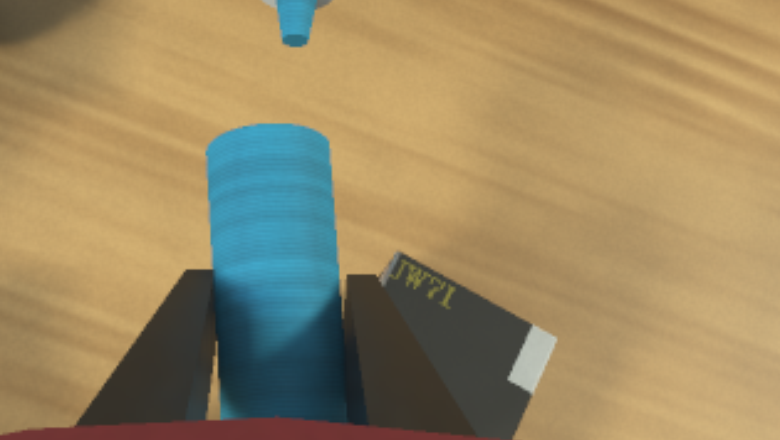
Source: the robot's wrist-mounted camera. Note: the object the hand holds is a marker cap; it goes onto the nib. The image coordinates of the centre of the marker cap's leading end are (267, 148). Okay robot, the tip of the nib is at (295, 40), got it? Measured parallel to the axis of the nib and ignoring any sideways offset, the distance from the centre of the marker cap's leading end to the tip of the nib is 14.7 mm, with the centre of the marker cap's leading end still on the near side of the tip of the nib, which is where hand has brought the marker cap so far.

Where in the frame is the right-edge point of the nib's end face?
(308, 41)
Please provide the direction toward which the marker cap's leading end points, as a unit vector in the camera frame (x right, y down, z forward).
[-0.07, -0.99, 0.15]
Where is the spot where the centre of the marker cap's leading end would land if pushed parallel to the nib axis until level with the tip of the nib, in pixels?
(270, 45)
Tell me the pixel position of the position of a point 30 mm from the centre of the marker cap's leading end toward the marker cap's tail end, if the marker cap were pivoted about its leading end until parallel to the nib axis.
(261, 367)
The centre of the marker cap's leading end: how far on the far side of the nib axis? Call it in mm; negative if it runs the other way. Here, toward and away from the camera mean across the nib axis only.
+2
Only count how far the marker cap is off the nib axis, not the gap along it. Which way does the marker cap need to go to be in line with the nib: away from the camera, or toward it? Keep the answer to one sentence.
It needs to go toward the camera.
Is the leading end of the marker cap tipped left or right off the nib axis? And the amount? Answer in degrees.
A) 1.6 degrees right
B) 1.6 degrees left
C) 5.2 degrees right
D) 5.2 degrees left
D
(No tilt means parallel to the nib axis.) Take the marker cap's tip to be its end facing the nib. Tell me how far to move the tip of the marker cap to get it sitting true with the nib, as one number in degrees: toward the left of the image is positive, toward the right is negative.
-5.2°
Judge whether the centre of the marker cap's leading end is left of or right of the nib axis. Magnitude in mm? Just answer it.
left, 3 mm
